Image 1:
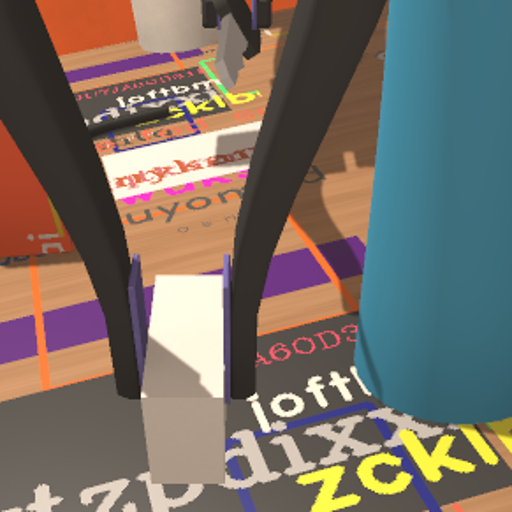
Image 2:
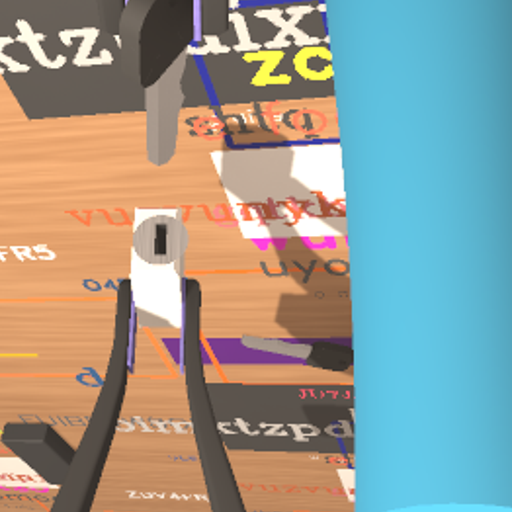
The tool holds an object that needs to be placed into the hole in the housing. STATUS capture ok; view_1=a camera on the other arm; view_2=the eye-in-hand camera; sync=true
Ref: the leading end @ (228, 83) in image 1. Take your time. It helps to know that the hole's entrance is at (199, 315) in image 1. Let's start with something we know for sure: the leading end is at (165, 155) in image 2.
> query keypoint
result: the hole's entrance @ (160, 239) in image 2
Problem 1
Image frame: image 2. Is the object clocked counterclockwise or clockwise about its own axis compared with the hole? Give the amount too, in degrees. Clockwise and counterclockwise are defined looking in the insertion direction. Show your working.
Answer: Across its leading end, its midline runs from (160, 152) to (171, 158)
Matched to the hole, that would run from (159, 154) to (172, 155)
So it's rolled about 32° clockwise
=> clockwise, 32 degrees
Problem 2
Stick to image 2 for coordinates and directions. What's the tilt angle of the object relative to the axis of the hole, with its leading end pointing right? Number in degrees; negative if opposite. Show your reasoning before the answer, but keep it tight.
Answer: Leading end at (165, 155)
30 mm back along its center line: (166, 56)
If it were straight, that would be at (156, 49)
The difference has a component of 9.0 px right
At about 6.26 px/mm, that's 9.0 / 6.26 = 1.4 mm
Its rear end leans asin(1.4 / 30) = 3° that way, so its leading end points left
=> -3
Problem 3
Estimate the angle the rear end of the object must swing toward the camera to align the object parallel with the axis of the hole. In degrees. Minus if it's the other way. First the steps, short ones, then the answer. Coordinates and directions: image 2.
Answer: If it were straight, the object would be seen about 34° from end-on
It's seen about 32° from end-on
Its rear end leans 34 - 32 = 2° toward the camera, so its leading end points away from the camera
=> -2
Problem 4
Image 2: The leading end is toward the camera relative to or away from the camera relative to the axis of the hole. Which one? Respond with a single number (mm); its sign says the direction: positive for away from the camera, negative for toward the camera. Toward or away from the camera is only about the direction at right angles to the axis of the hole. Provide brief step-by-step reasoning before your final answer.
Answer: Image 2: leading end at (165, 155), hole at (160, 239)
Image 1: leading end at (228, 83), hole at (199, 315)
Let g be the gap along the axis, d the offset away from image 2's camera, and s the offset to the right in image 2
s ≈ 2.9 mm
In image 2 it looks 15.4 mm out along the axis: 0.48 g + 0.88 d - 0.01 s = 15.4
In image 1 it looks 53.5 mm out along the axis: 0.61 g - 0.79 d - 0.04 s = 53.5
Solving: g = 64.8 mm, d = -17.8 mm
=> -17.8
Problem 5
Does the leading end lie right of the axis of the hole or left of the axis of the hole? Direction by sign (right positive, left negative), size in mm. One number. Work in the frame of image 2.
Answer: 2.9
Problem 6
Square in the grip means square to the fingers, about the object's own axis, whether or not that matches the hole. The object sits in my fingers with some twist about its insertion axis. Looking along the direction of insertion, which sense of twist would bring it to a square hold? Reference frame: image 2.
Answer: Counterclockwise
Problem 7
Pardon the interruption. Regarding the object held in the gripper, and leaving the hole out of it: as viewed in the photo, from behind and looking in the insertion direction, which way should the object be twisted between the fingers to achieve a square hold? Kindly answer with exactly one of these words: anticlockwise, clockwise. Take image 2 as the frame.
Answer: anticlockwise
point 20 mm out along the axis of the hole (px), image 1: (202, 256)
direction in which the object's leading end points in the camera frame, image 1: [-0.05, 0.75, -0.66]
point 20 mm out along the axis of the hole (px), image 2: (156, 199)
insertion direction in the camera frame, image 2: [-0.01, 0.64, 0.77]
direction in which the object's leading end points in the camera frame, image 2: [-0.07, 0.60, 0.80]
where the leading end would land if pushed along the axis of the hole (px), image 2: (178, 302)
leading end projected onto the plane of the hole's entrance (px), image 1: (225, 235)
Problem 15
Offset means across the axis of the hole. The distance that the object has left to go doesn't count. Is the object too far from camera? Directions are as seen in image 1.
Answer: No
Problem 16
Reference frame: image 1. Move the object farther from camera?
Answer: Yes
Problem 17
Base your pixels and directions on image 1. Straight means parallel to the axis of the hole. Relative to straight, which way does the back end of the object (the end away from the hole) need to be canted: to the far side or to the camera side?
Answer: Far side
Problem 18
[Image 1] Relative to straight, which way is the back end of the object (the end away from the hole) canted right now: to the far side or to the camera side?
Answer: Camera side
